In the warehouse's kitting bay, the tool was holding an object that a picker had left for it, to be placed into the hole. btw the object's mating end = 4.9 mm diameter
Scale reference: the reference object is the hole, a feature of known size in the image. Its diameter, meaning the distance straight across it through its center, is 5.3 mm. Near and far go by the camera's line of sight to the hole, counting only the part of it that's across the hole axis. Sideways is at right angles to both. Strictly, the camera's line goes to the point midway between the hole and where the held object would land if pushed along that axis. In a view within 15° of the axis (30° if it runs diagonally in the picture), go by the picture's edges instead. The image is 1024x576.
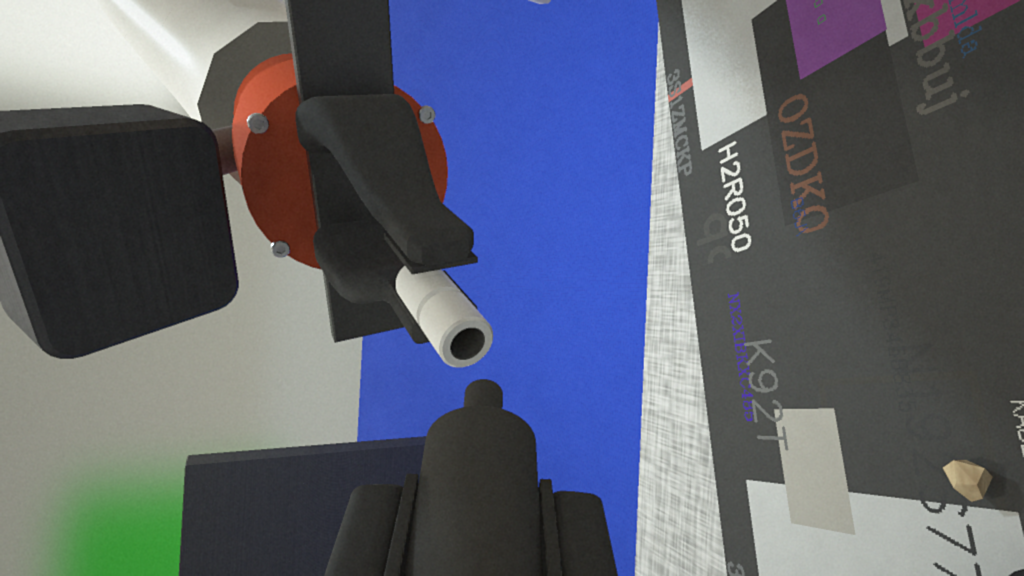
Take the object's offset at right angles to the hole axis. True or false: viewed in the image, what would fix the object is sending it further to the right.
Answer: True
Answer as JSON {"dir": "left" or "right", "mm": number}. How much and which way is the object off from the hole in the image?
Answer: {"dir": "left", "mm": 2}
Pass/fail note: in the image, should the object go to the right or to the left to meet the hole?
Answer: To the right
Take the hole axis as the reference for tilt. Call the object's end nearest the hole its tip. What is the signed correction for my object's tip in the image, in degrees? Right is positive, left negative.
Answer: -27°
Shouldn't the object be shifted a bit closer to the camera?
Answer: No
